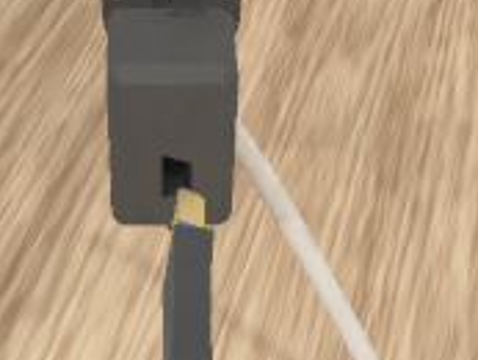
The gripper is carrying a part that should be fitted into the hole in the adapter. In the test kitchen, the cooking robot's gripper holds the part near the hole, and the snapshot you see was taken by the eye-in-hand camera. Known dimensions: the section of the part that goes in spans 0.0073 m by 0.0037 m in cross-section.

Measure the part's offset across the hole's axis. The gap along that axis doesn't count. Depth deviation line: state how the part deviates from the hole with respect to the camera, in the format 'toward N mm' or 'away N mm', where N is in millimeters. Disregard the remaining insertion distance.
toward 5.9 mm
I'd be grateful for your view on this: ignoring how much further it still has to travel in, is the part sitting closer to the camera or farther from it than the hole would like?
closer
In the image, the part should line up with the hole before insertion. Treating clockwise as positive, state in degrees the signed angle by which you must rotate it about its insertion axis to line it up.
-7°
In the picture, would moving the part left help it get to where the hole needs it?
Yes
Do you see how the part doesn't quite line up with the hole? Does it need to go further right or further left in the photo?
It needs to go further left.
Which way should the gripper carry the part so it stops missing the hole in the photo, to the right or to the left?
It should carry it to the left.
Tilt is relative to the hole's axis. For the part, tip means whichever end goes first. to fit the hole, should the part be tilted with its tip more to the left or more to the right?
left
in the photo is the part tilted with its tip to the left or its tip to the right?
right
